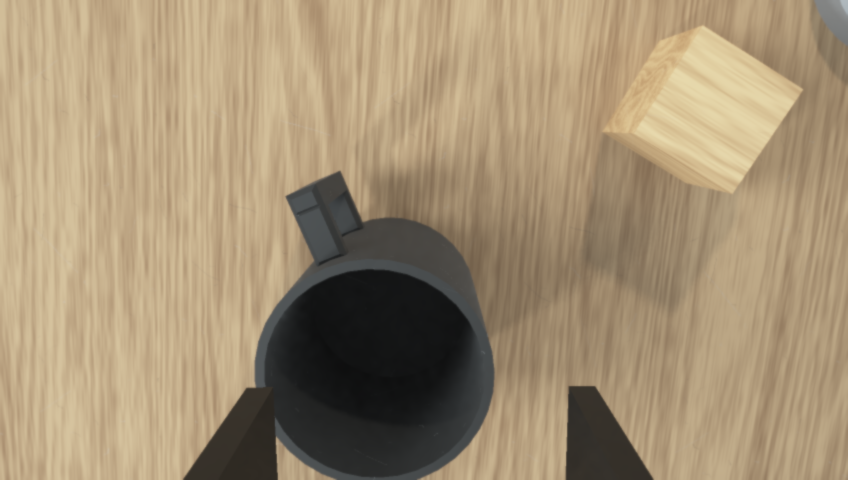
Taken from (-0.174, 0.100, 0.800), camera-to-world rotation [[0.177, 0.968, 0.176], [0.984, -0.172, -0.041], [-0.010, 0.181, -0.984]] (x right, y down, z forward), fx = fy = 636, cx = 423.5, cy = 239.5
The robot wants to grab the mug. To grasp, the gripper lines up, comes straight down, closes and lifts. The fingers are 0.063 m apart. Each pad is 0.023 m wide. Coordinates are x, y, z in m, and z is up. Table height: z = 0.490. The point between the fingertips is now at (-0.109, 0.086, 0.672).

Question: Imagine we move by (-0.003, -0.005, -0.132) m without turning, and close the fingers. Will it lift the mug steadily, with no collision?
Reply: No

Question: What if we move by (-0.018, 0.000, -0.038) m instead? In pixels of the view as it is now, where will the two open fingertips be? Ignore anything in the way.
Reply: (295, 307) and (527, 306)
